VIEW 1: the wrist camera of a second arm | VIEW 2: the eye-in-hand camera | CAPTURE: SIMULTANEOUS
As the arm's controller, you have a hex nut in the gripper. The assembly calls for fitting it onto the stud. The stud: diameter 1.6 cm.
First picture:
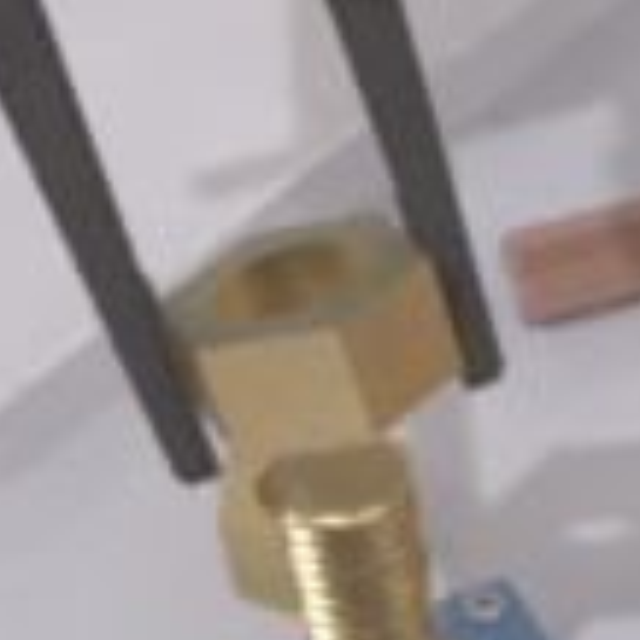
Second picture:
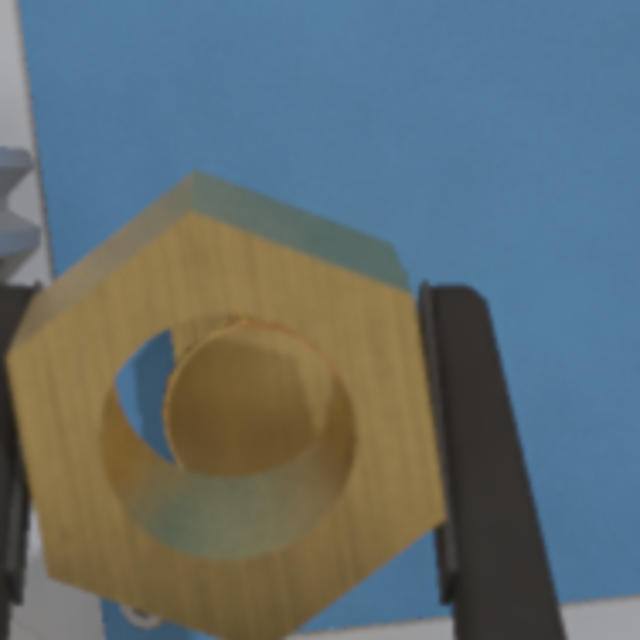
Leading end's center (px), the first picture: [331, 390]
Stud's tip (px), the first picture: [341, 476]
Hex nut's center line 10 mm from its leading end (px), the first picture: [302, 309]
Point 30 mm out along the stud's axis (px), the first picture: [297, 259]
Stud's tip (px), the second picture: [256, 417]
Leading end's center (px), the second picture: [228, 369]
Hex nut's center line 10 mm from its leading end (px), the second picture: [228, 418]
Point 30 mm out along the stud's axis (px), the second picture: [206, 485]
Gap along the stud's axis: 16.7 mm
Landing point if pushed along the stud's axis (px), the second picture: [253, 346]
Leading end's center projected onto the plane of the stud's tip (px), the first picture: [355, 507]
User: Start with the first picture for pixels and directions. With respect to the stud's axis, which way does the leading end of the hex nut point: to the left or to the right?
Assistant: Right
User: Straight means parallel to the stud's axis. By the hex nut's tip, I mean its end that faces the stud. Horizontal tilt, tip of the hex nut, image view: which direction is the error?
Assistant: Right
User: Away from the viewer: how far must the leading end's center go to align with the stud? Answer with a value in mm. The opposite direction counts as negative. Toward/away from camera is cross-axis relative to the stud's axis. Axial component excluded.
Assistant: 5.7
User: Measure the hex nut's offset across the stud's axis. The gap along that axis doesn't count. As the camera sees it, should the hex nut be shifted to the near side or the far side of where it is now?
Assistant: the far side
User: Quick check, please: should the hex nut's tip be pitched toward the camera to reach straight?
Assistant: No
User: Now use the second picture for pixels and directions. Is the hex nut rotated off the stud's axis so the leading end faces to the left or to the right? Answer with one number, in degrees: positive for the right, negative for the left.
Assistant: -7
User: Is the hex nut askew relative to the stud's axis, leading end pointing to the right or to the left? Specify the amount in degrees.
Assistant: 7° left
